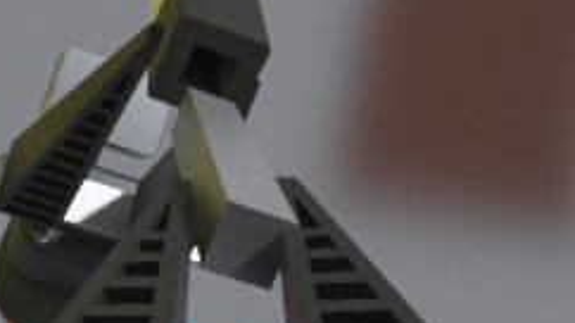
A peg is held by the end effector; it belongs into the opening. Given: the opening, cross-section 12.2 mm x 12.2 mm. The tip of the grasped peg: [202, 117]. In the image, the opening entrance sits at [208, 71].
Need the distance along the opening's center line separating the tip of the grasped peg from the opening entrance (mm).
22.7
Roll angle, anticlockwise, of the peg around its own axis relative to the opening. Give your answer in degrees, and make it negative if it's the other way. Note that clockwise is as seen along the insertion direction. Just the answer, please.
0
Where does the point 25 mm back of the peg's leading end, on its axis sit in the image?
[212, 145]
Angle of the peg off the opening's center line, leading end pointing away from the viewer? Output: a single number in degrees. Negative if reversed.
+15
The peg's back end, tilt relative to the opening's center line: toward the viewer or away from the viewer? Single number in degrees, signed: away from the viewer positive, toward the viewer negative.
-15
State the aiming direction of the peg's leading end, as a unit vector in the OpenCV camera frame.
[-0.08, -0.29, 0.95]
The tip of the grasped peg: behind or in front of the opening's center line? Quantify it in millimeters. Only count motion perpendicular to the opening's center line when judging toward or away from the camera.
0.7 mm behind
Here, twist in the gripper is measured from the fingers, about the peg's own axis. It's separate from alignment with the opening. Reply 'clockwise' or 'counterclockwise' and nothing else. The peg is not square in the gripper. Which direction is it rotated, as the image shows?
clockwise
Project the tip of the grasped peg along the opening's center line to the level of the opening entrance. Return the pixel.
[199, 74]
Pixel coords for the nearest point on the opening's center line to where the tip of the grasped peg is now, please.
[212, 114]
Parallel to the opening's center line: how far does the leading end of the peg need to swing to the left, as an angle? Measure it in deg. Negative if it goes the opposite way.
-4
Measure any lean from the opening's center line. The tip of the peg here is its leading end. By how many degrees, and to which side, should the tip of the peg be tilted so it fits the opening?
4° to the right
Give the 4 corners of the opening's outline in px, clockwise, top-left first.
[195, 43], [239, 59], [221, 98], [177, 83]
